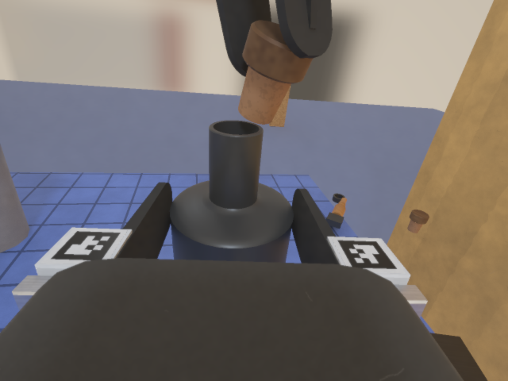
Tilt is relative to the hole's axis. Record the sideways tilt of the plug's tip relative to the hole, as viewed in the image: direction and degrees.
Left, 14.4°

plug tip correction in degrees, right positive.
14.4

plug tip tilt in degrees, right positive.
-14.4

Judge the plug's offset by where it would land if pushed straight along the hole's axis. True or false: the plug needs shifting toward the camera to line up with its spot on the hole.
True

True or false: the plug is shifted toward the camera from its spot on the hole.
False

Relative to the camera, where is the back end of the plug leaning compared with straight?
Toward the camera

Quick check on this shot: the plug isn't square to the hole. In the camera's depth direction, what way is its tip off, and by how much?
Away from the camera, 16.0°

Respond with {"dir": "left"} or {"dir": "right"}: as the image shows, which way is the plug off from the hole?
{"dir": "right"}
